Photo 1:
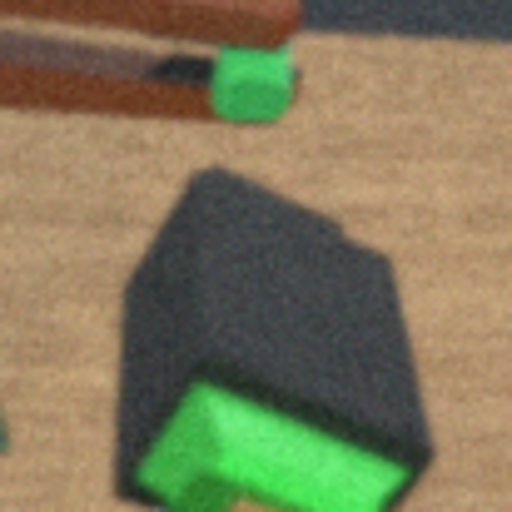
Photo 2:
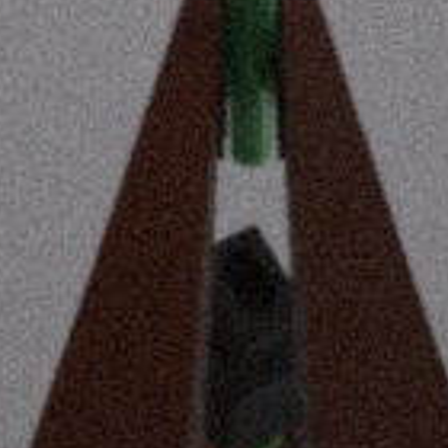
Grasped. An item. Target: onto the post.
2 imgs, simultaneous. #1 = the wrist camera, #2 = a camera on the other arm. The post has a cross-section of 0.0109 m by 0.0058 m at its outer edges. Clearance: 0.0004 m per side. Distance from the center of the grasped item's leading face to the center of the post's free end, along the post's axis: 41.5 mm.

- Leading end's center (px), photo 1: [254, 233]
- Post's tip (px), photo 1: [250, 100]
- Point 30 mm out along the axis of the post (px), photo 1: [244, 190]
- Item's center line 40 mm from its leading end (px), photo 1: [271, 449]
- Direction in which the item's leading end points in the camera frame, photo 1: [-0.07, -0.57, 0.82]
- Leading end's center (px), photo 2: [249, 281]
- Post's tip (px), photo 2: [251, 133]
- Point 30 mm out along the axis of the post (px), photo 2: [251, 251]
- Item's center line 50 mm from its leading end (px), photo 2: [232, 395]
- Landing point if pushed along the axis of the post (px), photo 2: [249, 125]
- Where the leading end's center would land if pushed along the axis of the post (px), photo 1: [261, 101]
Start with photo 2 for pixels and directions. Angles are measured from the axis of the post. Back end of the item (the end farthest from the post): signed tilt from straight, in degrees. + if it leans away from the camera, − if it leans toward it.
3.7°
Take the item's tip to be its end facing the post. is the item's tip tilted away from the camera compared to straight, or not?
no
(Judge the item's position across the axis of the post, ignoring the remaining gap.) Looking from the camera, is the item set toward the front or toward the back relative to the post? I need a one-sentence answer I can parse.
It is set toward the back.
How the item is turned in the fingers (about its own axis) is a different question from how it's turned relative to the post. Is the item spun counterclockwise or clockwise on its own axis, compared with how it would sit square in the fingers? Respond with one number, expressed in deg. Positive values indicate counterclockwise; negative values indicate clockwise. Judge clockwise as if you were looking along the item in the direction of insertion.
-30.1
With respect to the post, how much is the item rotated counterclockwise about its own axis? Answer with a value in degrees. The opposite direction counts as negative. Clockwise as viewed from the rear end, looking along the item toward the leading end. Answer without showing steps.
-30.0
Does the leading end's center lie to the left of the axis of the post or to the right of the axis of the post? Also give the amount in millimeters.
0 mm
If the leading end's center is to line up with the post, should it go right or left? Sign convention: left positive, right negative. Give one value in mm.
0
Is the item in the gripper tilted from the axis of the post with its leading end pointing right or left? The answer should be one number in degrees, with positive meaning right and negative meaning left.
+4.1
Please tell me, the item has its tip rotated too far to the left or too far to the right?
Too far to the right.
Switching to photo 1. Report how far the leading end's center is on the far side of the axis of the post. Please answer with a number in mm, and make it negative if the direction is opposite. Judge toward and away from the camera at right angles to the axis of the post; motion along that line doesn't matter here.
0
